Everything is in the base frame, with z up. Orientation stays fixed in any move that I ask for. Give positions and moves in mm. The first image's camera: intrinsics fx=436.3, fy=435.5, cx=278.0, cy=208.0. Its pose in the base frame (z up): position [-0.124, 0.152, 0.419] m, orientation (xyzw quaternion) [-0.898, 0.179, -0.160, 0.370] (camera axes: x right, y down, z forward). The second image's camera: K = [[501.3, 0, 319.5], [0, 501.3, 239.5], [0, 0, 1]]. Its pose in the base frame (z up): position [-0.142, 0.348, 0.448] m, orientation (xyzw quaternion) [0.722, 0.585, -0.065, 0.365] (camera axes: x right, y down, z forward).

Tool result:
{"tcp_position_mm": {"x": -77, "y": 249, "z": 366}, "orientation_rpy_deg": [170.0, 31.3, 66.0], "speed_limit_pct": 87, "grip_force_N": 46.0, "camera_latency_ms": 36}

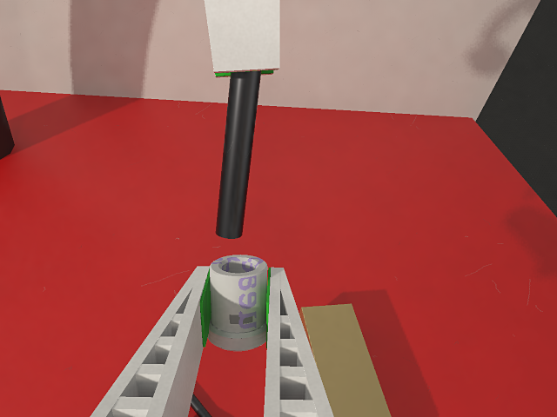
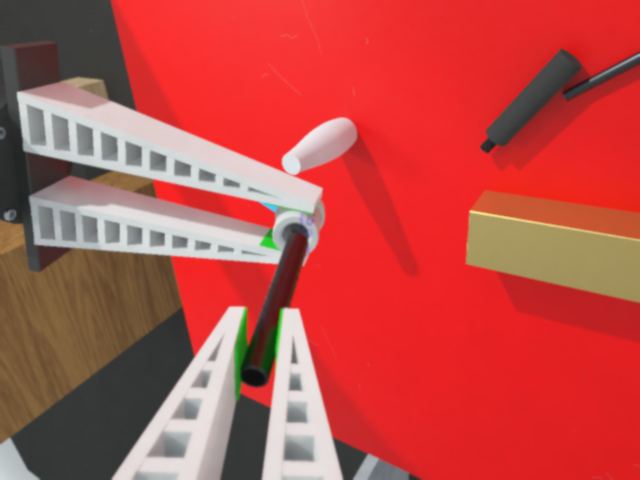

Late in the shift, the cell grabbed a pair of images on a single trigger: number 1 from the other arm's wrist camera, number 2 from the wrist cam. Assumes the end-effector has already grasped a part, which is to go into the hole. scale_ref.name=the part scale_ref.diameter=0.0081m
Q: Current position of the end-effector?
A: {"x": -77, "y": 249, "z": 366}
